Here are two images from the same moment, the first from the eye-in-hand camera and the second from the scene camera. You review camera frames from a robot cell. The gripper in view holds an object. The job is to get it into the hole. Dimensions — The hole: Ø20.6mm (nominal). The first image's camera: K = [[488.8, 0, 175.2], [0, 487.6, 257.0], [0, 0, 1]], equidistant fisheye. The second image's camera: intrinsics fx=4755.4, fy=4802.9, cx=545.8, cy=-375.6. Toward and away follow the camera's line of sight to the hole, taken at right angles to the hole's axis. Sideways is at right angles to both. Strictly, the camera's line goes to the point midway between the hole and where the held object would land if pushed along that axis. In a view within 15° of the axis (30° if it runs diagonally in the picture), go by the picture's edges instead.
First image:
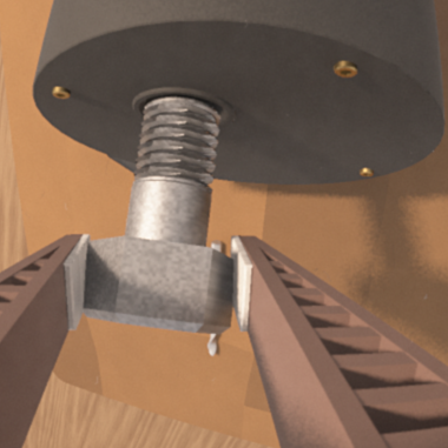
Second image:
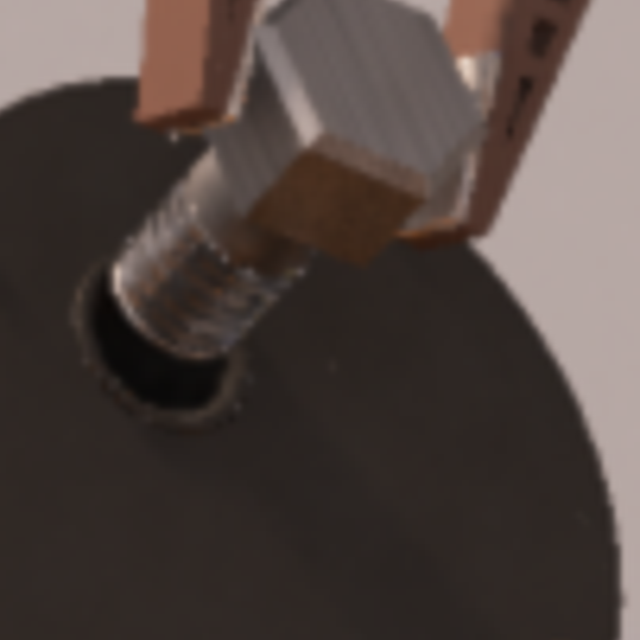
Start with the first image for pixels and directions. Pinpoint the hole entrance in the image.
[183, 113]
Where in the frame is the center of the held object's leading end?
[182, 113]
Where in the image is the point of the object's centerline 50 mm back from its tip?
[155, 312]
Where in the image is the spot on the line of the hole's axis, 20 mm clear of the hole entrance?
[174, 185]
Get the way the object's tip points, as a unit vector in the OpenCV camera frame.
[0.13, -0.98, 0.13]
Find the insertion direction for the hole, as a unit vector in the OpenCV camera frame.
[0.12, -0.99, 0.08]
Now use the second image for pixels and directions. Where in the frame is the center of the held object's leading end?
[174, 299]
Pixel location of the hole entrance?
[167, 338]
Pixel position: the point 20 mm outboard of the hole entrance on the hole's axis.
[243, 262]
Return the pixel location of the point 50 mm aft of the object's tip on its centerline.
[366, 86]
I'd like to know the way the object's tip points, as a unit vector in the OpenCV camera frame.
[-0.54, 0.62, 0.57]
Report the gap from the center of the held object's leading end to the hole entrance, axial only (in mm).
2.0 mm
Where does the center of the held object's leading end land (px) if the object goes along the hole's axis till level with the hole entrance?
[166, 307]
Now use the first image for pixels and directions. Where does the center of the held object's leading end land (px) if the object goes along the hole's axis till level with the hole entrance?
[183, 105]
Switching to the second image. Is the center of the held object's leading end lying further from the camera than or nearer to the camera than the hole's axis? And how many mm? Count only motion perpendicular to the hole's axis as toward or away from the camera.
Further, 4.0 mm
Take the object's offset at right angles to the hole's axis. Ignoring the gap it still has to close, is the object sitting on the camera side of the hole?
No
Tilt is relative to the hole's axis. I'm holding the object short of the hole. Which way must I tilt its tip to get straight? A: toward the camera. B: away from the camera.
B
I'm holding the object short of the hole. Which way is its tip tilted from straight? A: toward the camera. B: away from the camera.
A
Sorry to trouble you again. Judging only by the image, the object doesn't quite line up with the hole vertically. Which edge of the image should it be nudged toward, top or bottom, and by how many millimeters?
Bottom, 3.0 mm
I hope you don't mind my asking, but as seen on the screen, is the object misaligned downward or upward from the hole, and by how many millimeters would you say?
Upward, 3.0 mm
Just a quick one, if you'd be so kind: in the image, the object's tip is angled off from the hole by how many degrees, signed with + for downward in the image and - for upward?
+1.9°
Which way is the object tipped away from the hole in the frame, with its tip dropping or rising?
dropping
